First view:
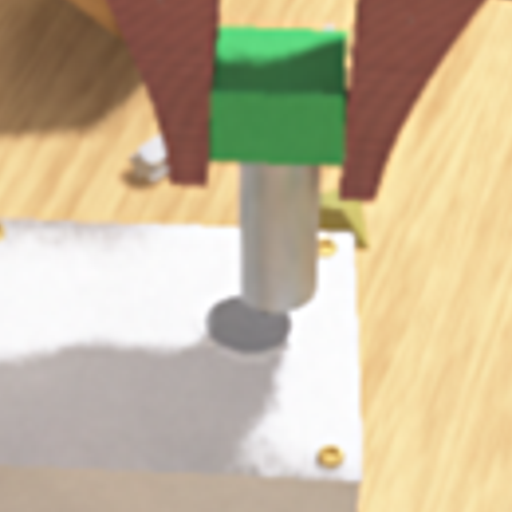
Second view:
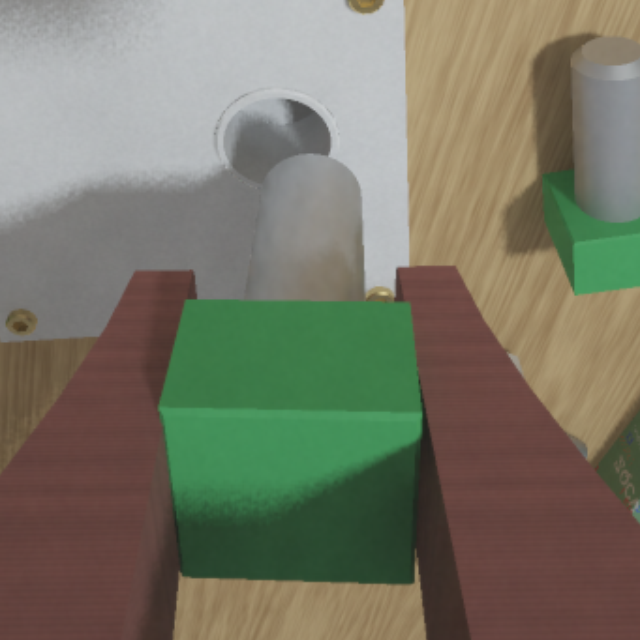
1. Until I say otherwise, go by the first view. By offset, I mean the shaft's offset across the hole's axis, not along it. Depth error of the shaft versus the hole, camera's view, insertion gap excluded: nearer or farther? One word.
nearer
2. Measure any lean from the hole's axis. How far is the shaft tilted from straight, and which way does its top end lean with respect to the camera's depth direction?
4 degrees, top end away from the camera
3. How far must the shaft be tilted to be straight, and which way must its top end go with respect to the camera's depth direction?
4 degrees, top end toward the camera
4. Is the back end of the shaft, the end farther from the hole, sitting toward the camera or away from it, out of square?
Away from it
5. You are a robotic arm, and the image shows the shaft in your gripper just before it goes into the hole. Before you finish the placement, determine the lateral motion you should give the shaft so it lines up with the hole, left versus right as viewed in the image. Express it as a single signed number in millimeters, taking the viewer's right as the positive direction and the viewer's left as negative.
-5 mm
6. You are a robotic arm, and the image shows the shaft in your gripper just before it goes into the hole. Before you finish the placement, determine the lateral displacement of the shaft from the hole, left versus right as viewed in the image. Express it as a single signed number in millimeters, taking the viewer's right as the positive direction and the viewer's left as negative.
+5 mm
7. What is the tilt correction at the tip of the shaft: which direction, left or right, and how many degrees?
Left, 3°
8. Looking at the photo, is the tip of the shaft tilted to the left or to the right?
To the right.
